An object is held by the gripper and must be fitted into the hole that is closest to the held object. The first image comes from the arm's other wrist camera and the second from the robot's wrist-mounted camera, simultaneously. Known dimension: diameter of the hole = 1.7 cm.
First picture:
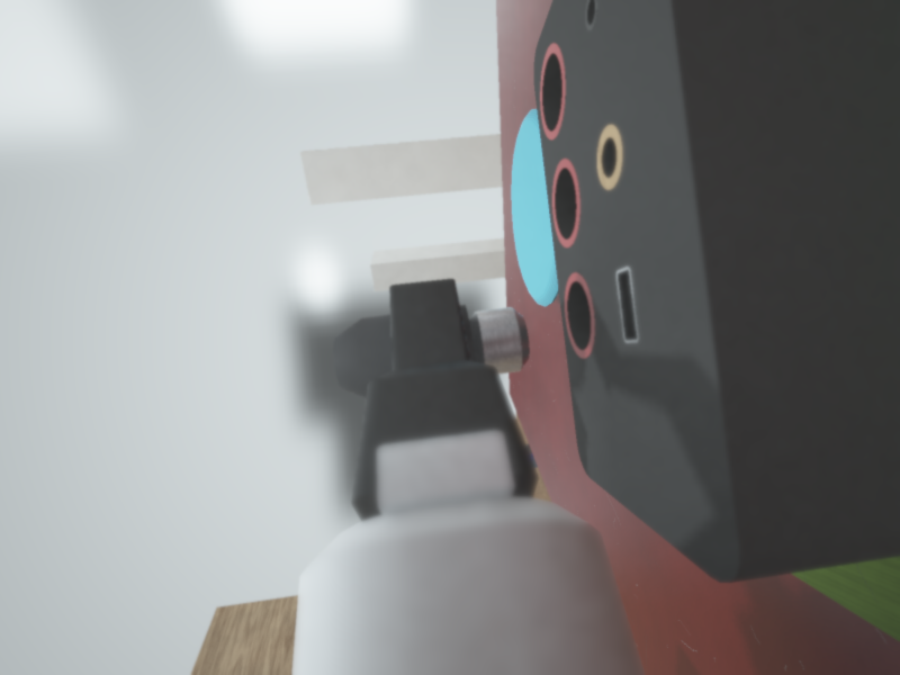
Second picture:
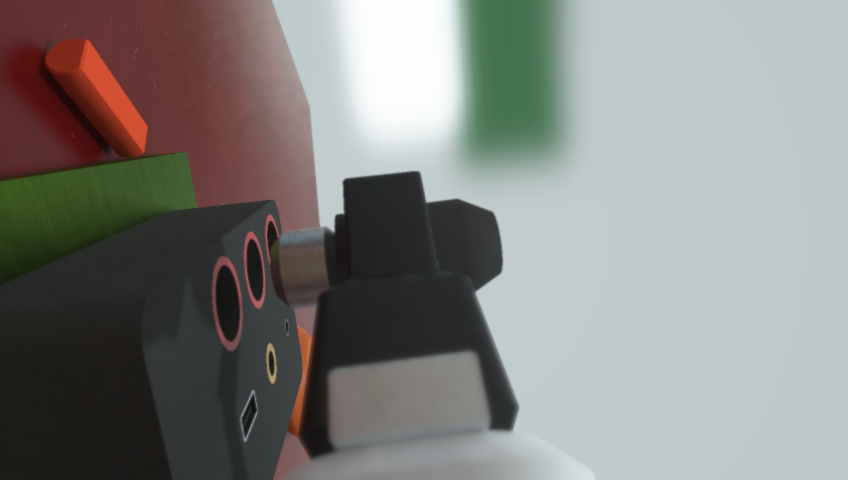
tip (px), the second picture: (277, 271)
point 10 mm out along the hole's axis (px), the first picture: (538, 320)
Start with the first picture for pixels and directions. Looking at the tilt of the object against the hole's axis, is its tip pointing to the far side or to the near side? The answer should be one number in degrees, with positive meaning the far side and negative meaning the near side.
-1
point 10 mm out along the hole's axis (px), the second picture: (274, 297)
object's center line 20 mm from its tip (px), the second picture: (371, 259)
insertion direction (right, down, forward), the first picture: [0.99, -0.11, 0.06]
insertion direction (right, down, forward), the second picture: [-0.99, 0.11, -0.06]
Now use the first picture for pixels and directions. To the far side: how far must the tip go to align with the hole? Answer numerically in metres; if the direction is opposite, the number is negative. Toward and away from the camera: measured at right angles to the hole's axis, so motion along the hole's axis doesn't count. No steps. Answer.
-0.007
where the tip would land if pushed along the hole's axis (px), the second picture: (217, 278)
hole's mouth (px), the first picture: (578, 315)
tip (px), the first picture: (524, 337)
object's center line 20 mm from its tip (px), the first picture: (446, 348)
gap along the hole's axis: 0.012 m
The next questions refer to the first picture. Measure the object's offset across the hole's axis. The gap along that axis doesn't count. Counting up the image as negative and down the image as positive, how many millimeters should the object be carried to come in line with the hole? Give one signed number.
-4 mm
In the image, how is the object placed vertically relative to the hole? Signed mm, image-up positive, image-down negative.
-4 mm
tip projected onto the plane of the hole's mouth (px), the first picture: (571, 332)
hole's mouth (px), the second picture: (228, 303)
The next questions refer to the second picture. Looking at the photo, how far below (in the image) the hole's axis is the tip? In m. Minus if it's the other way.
-0.005
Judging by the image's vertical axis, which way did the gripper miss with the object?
Up
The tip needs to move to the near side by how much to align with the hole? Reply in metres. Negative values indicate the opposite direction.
-0.006
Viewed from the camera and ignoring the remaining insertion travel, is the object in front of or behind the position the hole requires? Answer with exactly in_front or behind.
in_front
